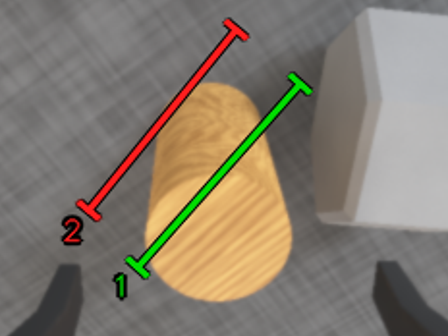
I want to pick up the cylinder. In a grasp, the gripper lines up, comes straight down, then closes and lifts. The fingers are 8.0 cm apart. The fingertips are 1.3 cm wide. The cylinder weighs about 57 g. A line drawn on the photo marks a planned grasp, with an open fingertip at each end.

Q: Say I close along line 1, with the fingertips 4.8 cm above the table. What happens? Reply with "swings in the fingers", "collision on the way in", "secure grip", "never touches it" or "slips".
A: secure grip
